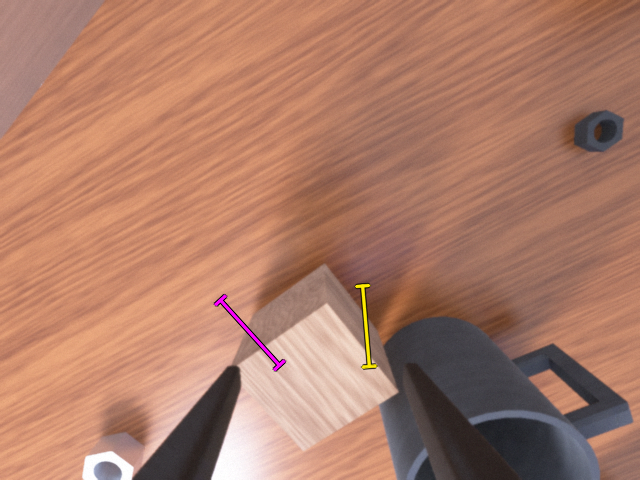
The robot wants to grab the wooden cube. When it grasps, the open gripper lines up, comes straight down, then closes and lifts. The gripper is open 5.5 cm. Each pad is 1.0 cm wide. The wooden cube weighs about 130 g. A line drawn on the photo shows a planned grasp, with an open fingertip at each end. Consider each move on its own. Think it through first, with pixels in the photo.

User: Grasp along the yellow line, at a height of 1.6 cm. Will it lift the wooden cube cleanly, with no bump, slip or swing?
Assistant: Open fingertips: [362, 285] and [369, 366]
Way in: a finger hits the mug at [408, 473].
Answer: No

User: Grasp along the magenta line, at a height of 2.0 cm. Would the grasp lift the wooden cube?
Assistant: Open fingertips: [220, 300] and [279, 365]
Way in: a finger hits the wooden cube at [275, 408].
Answer: No
